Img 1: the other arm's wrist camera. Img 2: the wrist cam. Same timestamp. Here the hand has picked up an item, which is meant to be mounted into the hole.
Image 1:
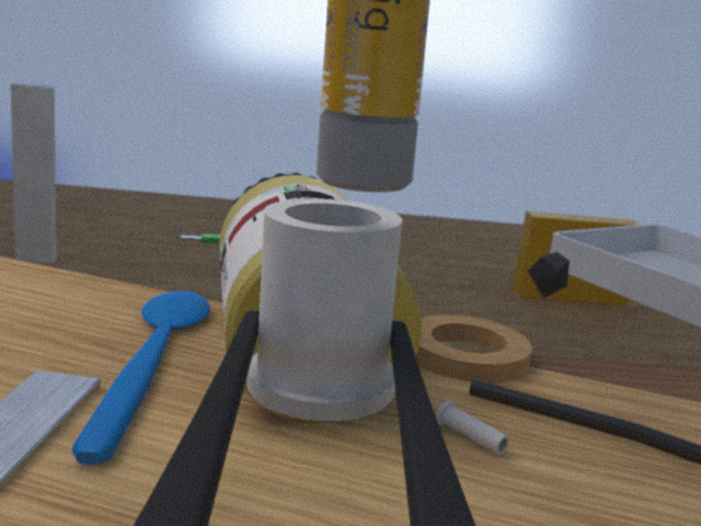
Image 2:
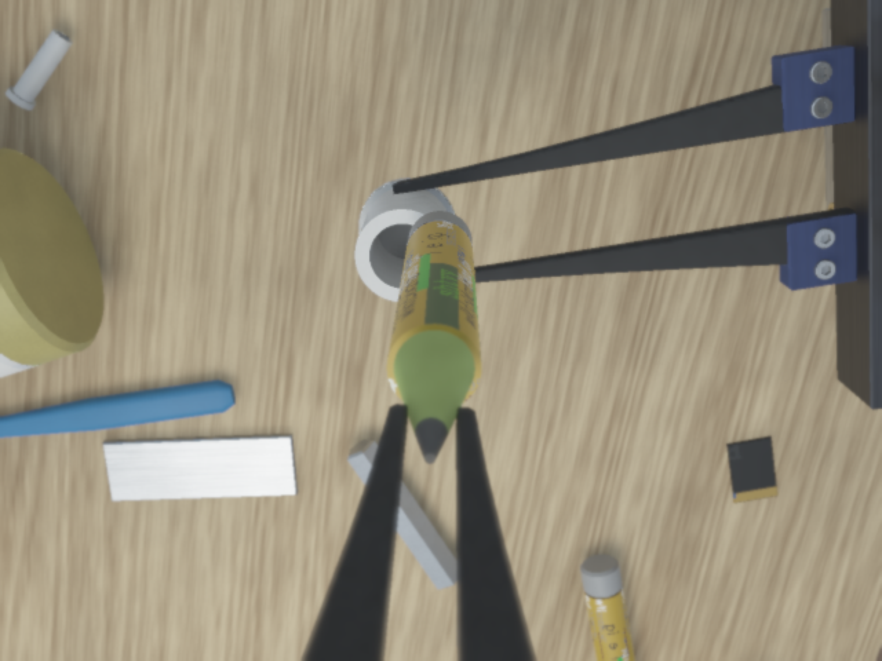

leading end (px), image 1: [363, 183]
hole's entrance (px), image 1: [333, 214]
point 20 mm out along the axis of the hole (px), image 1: [342, 83]
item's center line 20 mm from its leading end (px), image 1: [375, 37]
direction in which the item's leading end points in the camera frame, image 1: [-0.08, 0.96, 0.29]
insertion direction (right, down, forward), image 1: [-0.08, 0.96, 0.29]
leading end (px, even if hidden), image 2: [440, 241]
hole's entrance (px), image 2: [402, 256]
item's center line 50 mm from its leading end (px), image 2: [436, 315]
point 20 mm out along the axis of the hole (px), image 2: [398, 282]
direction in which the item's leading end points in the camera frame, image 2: [0.01, -0.33, 0.94]
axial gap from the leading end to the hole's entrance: 6.9 mm
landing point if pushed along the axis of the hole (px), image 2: [440, 233]
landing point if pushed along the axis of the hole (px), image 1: [359, 230]

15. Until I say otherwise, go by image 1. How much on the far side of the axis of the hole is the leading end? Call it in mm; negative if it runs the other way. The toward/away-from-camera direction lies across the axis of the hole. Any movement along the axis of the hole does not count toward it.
-9.1

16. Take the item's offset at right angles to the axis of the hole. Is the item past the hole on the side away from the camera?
No

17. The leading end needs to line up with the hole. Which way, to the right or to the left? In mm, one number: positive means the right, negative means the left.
-4.2

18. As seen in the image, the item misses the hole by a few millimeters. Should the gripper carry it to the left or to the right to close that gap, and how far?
To the left, 4.2 mm

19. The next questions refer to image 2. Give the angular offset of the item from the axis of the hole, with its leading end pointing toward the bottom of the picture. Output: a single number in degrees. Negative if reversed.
0
